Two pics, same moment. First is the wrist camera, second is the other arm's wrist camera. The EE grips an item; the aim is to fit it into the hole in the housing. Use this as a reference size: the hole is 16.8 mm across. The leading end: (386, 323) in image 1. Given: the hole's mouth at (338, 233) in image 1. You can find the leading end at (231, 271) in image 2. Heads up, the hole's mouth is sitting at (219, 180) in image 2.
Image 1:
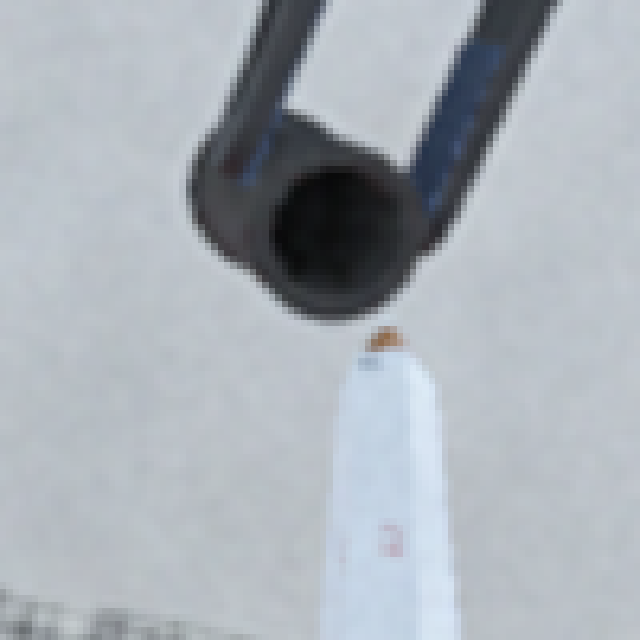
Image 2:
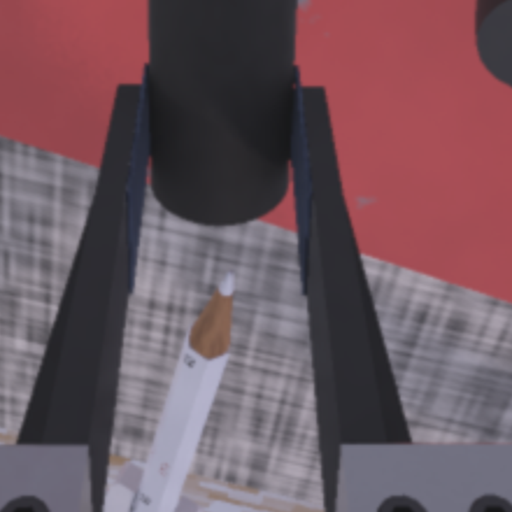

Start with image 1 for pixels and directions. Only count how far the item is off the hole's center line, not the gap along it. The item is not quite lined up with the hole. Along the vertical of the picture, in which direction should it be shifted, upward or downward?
Upward
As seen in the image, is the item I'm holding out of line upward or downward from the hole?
downward
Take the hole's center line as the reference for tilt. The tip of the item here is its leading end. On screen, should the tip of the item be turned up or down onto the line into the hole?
down
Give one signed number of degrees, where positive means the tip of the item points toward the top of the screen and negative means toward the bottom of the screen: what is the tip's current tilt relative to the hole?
6
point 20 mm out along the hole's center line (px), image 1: (378, 259)
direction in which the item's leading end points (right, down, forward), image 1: [0.00, -0.31, 0.95]
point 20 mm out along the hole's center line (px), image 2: (218, 277)
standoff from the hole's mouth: 24.3 mm
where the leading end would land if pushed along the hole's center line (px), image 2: (234, 157)
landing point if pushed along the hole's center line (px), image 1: (337, 284)
